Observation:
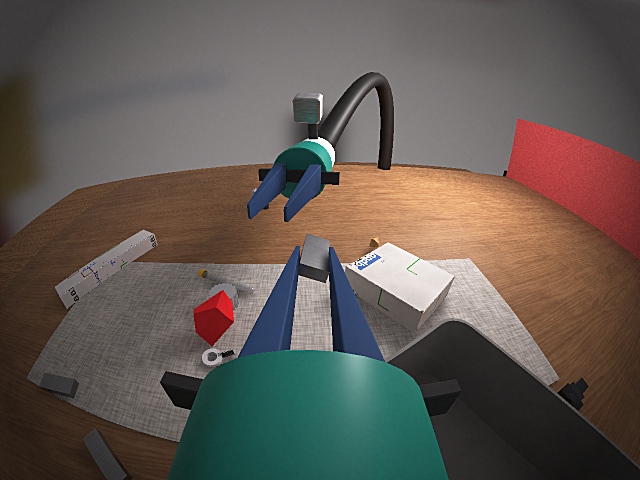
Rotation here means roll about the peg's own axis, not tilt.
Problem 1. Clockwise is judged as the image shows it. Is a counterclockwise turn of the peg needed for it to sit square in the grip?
Yes
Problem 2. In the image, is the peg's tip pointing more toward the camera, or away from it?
Away
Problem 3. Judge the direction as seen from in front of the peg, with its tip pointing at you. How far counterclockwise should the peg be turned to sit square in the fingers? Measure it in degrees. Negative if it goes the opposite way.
-16
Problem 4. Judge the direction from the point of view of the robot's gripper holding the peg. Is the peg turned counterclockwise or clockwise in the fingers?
Clockwise
